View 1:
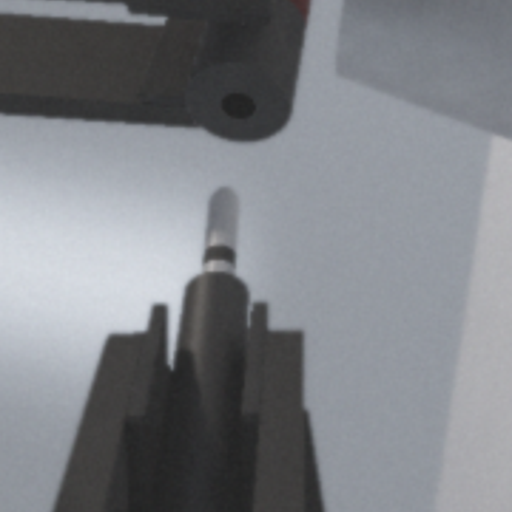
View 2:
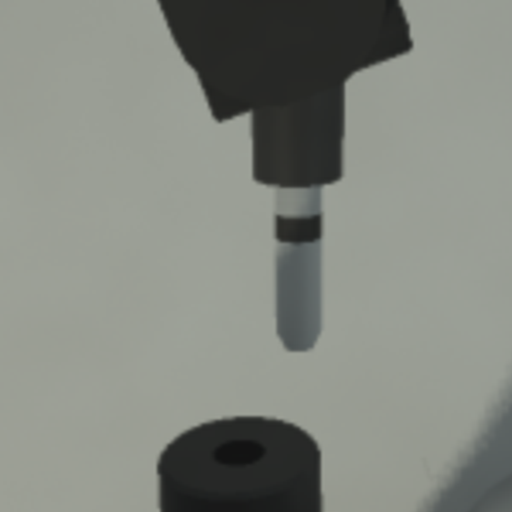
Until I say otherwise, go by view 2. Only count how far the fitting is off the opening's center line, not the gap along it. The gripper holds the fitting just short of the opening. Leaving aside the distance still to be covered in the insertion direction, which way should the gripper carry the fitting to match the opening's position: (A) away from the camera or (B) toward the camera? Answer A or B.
A
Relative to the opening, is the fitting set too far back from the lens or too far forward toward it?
Too far forward toward the lens, 1 mm.
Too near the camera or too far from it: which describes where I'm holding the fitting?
Too near the camera.
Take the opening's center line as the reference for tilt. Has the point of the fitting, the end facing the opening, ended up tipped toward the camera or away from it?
Toward the camera
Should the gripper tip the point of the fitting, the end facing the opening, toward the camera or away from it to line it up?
Away from it
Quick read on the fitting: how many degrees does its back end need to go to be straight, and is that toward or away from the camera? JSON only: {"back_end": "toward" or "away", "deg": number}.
{"back_end": "toward", "deg": 6}
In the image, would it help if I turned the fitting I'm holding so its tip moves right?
Yes
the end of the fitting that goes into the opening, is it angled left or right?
left
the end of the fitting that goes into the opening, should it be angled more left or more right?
right
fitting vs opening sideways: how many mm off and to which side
5 mm, right
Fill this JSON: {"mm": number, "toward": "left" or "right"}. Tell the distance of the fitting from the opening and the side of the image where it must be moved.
{"mm": 5, "toward": "left"}
